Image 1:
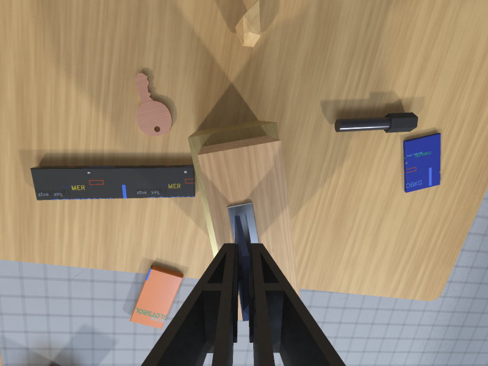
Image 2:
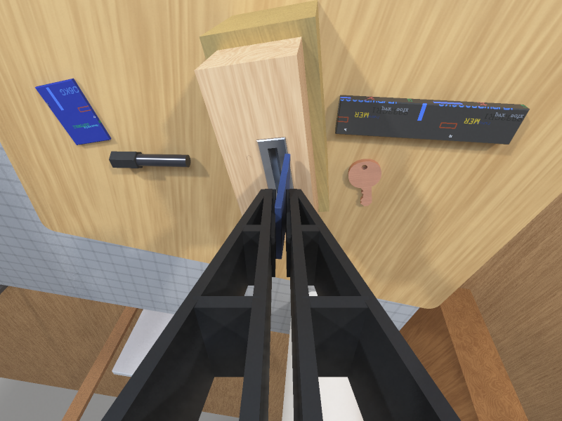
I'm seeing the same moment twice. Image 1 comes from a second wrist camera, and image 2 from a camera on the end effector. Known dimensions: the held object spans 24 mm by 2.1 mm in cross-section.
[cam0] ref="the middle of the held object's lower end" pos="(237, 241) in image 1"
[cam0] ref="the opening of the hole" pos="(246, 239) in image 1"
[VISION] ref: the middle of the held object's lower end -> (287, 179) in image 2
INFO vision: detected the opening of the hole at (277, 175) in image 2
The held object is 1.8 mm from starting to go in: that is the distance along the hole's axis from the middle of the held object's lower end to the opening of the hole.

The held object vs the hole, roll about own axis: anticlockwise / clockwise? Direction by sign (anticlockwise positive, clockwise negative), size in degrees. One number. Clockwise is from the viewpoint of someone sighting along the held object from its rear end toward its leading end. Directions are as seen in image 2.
-9

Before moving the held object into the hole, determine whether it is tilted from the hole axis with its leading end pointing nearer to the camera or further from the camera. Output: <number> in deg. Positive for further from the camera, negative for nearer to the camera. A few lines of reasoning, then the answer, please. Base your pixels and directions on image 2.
Leading end at (287, 179)
30 mm back along its center line: (279, 231)
If it were straight, that would be at (279, 231)
The difference has a component of 0.0 px further from the camera
At about 2.12 px/mm, that's 0.0 / 2.12 = 0.0 mm
Its rear end leans asin(0.0 / 30) = 0° that way
=> 0

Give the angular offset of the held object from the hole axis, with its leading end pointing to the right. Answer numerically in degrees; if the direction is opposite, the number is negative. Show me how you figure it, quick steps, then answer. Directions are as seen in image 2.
Leading end at (287, 179)
30 mm back along its center line: (279, 231)
If it were straight, that would be at (279, 231)
The difference has a component of 0.0 px to the right
At about 3.03 px/mm, that's 0.0 / 3.03 = 0.0 mm
Its rear end leans asin(0.0 / 30) = 0° that way
=> 0
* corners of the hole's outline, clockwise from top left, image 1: (237, 213), (245, 211), (254, 263), (246, 264)
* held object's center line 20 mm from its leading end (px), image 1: (242, 267)
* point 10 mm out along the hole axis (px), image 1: (249, 250)
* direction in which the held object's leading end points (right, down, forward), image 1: [-0.11, -0.26, 0.96]
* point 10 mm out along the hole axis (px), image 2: (274, 190)
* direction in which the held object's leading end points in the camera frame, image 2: [0.11, -0.65, 0.75]
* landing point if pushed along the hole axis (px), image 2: (287, 176)
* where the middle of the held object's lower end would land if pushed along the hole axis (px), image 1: (236, 239)

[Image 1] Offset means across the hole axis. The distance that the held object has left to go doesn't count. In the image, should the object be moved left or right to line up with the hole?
Right

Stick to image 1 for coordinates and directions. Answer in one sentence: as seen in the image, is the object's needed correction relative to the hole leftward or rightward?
Its needed correction is rightward.
